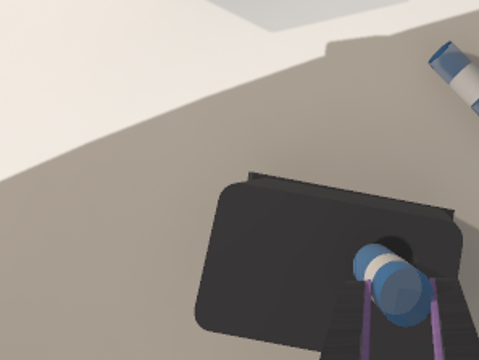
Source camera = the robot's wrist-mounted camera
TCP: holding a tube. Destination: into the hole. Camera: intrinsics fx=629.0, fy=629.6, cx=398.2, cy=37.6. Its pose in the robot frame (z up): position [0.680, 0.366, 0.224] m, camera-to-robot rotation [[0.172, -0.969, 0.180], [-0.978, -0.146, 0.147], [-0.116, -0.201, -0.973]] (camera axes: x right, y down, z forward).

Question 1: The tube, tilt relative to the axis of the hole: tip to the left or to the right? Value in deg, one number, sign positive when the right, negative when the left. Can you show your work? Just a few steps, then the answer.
Tip at (373, 265)
30 mm back along its center line: (395, 285)
If it were straight, that would be at (368, 288)
The difference has a component of 26.6 px to the right
At about 4.43 px/mm, that's 26.6 / 4.43 = 6.0 mm
Its back end leans asin(6.0 / 30) = 12° that way, so its tip points to the left
So: -12
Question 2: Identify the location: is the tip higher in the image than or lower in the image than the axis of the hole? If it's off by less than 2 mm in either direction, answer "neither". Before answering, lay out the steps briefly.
Tip at (373, 265), hole at (391, 261)
Gap along the axis ≈ 3.1 mm
Pushed straight in, it lands at (373, 263)
Its miss has a component of 1.8 px toward the bottom of the picture
Scale that way ≈ 3.79 px/mm
Offset = 1.8 / 3.79 = 0.5 mm
So: neither
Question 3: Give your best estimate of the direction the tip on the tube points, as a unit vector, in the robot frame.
[-0.05, 0.31, -0.95]
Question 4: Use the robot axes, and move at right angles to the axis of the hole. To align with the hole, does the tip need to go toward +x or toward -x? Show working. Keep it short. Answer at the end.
Move to the right ≈ 5.0 mm, along [0.17, -0.98, -0.12]
Move toward the bottom of the picture ≈ -0.5 mm, along [-0.99, -0.17, -0.02]
x: 5.0 × 0.17 + -0.5 × -0.99 = 1.3 mm
So: +x
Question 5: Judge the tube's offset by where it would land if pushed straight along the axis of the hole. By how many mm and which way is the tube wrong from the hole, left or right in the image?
5.0 mm left
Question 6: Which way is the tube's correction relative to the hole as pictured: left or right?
Right
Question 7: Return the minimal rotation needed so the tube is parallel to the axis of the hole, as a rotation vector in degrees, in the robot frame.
[-11, -3, 0]
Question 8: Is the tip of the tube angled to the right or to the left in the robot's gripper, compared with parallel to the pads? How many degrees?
left, 12 deg
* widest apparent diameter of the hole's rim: 47 px
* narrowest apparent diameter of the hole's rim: 45 px
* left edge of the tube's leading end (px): (354, 265)
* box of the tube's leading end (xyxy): [354, 245, 391, 285]
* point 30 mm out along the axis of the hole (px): (390, 283)
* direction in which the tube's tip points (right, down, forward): [-0.20, 0.19, 0.96]
